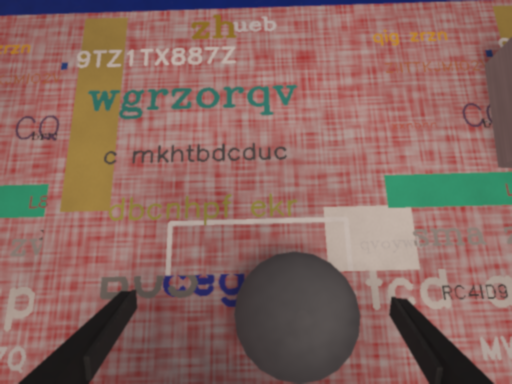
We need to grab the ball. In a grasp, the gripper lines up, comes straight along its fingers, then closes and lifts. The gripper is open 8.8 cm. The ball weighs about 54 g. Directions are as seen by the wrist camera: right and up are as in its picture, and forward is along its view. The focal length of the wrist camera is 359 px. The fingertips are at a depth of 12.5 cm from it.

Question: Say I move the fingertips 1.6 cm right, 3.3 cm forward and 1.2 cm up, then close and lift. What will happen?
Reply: It slips out as the fingers close.
